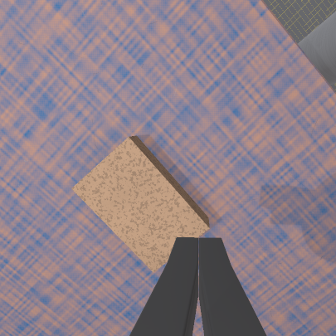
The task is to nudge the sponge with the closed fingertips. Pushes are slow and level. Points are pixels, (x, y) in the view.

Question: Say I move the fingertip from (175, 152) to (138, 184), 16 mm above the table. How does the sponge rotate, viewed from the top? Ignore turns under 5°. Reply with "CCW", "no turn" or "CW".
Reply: CCW
